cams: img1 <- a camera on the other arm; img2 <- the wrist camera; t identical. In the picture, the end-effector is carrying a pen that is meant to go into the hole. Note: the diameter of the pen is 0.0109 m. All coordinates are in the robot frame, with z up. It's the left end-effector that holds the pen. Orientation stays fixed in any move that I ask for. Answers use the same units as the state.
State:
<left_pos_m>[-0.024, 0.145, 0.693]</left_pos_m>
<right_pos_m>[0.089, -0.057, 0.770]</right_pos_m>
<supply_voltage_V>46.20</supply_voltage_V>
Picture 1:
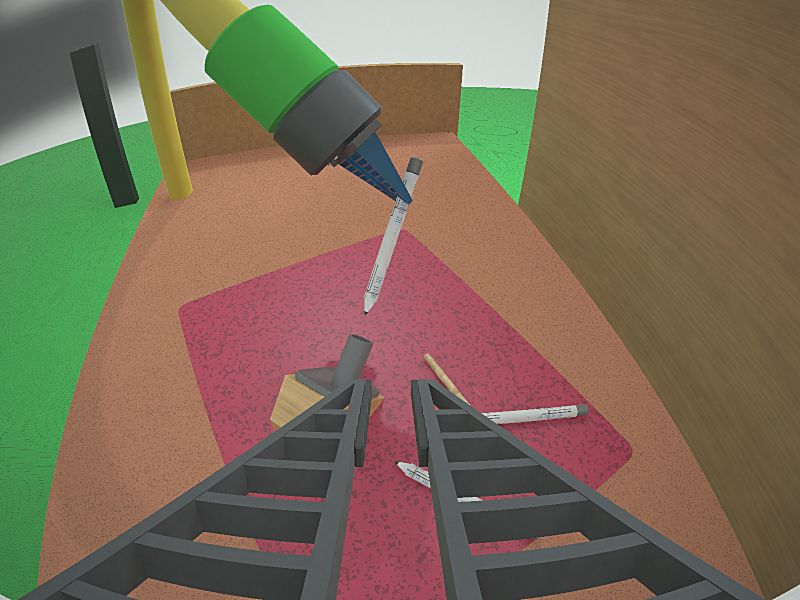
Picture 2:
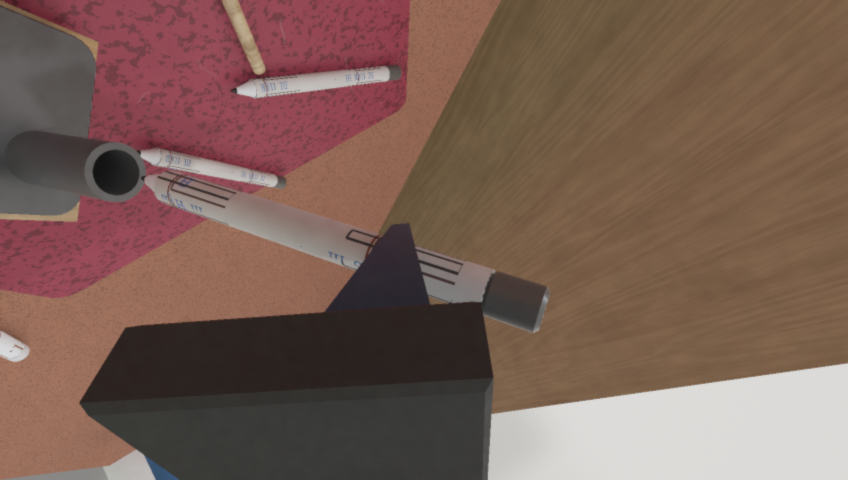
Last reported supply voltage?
46.20 V
